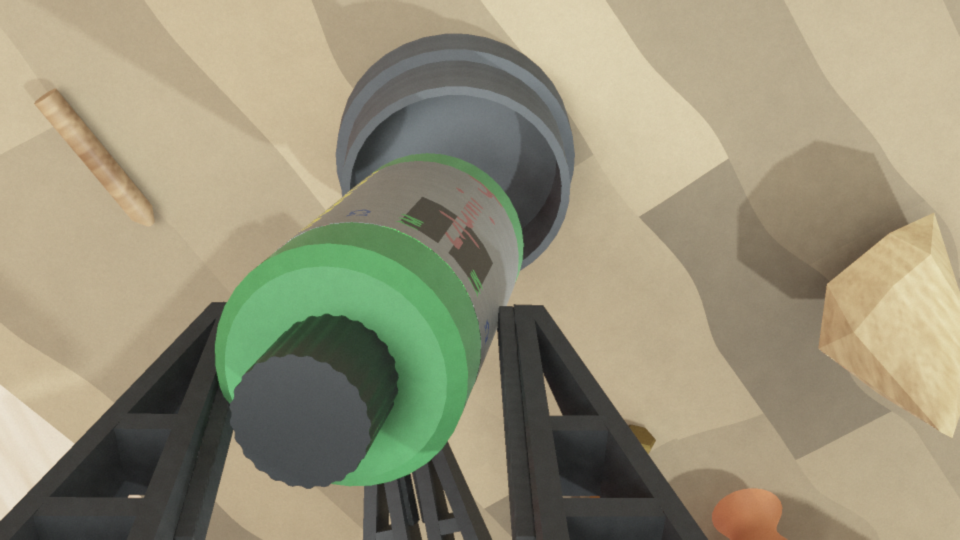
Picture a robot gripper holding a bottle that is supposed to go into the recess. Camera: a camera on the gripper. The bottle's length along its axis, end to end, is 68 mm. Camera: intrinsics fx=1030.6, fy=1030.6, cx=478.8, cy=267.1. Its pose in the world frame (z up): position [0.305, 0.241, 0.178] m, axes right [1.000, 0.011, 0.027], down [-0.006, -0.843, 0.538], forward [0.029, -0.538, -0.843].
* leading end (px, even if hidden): (434, 240)
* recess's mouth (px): (456, 193)
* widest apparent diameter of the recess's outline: 211 px
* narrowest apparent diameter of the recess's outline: 186 px
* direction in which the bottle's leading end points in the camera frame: [0.16, -0.29, 0.94]
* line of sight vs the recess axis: 28.4°
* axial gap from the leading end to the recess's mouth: 14 mm
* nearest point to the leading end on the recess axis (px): (456, 234)
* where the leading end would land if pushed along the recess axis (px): (435, 199)
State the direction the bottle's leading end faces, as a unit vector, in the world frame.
[0.19, -0.26, -0.95]
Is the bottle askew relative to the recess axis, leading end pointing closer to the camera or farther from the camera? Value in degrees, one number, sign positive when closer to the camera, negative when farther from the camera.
-15.2
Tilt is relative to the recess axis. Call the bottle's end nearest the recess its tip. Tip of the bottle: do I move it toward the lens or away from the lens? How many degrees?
Toward the lens, 15.2°
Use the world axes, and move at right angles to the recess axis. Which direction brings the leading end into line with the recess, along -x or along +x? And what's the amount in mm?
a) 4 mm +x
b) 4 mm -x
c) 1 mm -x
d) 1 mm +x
a
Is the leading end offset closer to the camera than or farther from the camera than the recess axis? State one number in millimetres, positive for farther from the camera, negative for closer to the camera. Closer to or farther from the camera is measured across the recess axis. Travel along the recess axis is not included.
1
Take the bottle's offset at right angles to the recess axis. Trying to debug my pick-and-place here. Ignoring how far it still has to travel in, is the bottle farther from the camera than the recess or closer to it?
Farther
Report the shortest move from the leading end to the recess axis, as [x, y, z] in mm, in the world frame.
[3.7, 1.1, 0.0]
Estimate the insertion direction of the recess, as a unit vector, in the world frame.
[0.00, 0.00, -1.00]
